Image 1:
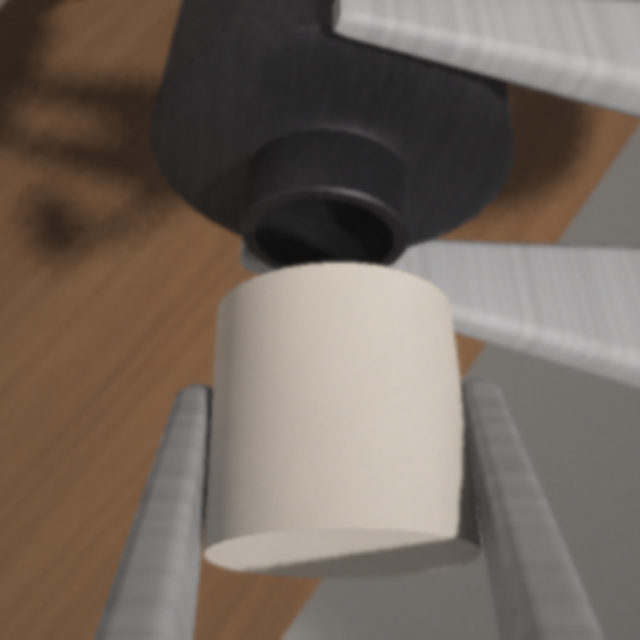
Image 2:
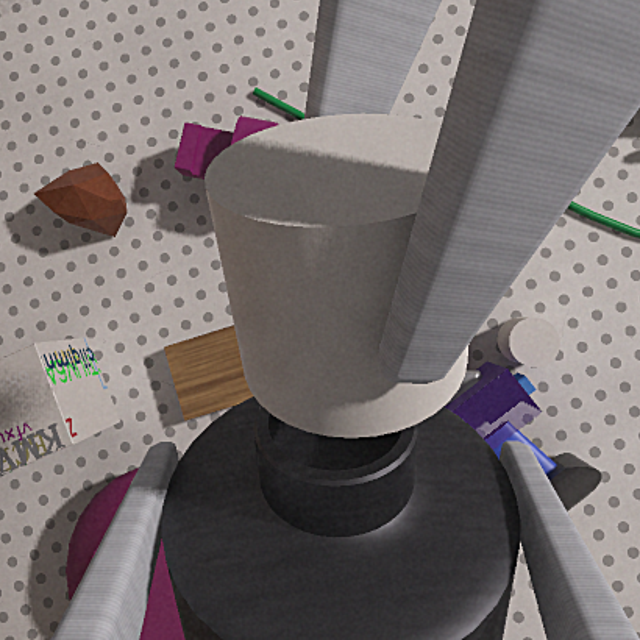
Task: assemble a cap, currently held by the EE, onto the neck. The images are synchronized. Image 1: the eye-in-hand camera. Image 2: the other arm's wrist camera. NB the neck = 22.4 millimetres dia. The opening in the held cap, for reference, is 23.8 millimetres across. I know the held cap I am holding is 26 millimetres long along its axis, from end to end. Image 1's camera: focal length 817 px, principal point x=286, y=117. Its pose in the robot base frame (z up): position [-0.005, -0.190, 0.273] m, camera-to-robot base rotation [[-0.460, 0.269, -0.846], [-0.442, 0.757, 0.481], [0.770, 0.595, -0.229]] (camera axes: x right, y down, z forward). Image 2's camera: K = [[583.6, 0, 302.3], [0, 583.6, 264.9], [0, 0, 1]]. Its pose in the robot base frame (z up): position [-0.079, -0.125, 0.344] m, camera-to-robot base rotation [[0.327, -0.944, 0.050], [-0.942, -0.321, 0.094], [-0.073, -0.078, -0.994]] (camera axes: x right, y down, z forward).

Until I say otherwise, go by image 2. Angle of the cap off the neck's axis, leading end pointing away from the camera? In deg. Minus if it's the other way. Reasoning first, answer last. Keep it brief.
If it were straight, the cap would be seen about 54° from end-on
It's seen about 48° from end-on
Its back end leans 54 - 48 = 6° towards the camera, so its leading end points away from the camera
Answer: 6

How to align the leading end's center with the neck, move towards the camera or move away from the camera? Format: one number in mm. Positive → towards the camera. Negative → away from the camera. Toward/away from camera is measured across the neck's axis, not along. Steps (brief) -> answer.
Image 2: leading end at x=353, y=352, neck at x=335, y=418
Image 1: leading end at x=333, y=314, neck at x=323, y=239
Let g be the gap along the axis, d the offset away from image 2's camera, and s the offset to the right in image 2
s ≈ 2.6 mm
In image 2 it looks 8.1 mm out along the axis: 0.74 g + 0.67 d - 0.01 s = 8.1
In image 1 it looks 1.7 mm across the axis (right is positive): -0.97 d + 0.25 s = 1.7
Solving: g = 12.0 mm, d = -1.1 mm
Answer: -1.1

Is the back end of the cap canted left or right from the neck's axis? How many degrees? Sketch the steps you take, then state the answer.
Leading end at x=353, y=352
20 mm back along its center line: x=343, y=211
If it were straight, that would be at x=351, y=203
The difference has a component of 8.4 px left
At about 9.25 px/mm, that's 8.4 / 9.25 = 0.9 mm
Its back end leans asin(0.9 / 20) = 3° that way, so its leading end points right
Answer: 3° left

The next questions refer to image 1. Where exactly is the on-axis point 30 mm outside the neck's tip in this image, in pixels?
x=309, y=475

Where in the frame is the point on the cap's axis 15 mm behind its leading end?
x=337, y=444

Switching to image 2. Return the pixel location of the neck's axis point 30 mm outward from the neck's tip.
x=328, y=216

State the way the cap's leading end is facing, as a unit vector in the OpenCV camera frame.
[0.10, 0.84, 0.54]

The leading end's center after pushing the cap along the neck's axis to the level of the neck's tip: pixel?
x=353, y=424

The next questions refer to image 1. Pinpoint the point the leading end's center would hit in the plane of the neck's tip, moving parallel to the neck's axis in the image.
x=337, y=231

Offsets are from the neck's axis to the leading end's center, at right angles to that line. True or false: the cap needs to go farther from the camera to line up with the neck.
True

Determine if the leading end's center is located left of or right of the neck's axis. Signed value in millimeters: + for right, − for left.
1.7

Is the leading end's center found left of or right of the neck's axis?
right
